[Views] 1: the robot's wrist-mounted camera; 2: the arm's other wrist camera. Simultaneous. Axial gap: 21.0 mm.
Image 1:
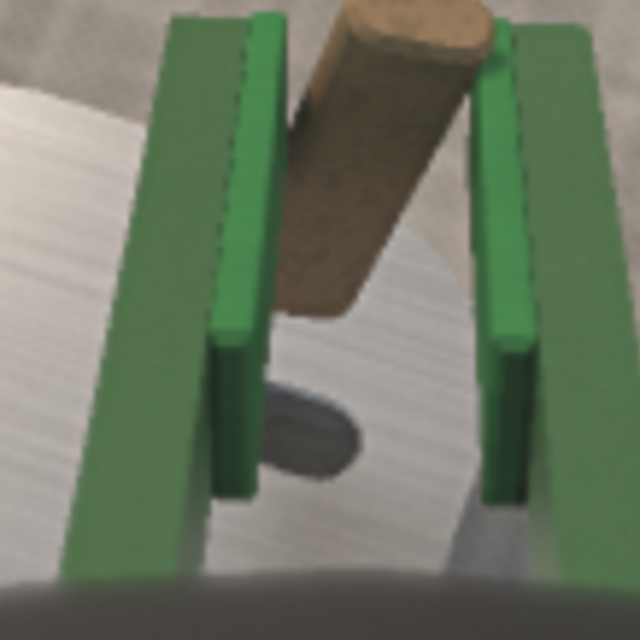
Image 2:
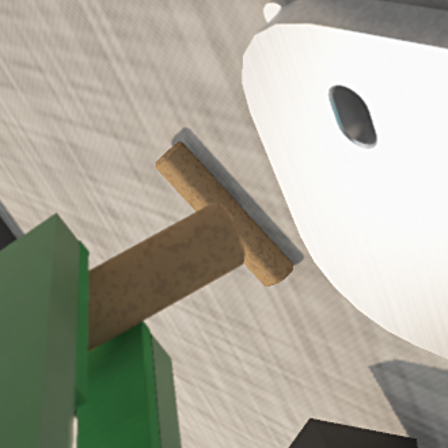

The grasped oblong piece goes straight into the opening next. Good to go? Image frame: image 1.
Not yet. Swing the grasped oblong piece's tail end 15° left and 4° toward the camera, pivoting on its tip. Turn it 18° clockwise, as seen from its tail end. Shift the grasped oblong piece 2 mm toward the camera. Then push it straight in.

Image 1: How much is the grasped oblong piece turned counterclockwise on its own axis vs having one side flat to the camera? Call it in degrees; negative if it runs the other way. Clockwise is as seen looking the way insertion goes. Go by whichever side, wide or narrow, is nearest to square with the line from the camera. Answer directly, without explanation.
21
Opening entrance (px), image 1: (295, 432)
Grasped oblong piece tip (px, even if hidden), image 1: (290, 286)
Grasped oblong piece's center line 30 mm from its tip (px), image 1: (423, 13)
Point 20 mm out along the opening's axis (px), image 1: (287, 321)
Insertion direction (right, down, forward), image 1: [-0.01, 0.39, 0.92]
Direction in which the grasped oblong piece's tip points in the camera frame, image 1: [-0.27, 0.46, 0.85]
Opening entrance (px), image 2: (352, 117)
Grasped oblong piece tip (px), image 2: (231, 232)
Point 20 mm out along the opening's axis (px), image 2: (246, 228)
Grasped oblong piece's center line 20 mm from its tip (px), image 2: (91, 309)
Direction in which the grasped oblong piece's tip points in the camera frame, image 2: [0.85, -0.49, 0.20]
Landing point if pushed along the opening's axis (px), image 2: (341, 117)
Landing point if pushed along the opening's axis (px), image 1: (298, 406)

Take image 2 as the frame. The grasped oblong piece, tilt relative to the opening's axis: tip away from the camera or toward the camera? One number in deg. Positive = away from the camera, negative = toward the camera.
1

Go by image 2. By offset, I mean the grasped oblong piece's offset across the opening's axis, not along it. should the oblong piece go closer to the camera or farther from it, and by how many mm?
closer to the camera, 2 mm

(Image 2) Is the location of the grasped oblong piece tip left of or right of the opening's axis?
Left

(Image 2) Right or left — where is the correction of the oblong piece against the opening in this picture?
Right

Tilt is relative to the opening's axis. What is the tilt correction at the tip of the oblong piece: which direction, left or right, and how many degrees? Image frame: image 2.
Left, 16°

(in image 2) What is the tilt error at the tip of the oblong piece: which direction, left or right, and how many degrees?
Right, 16°
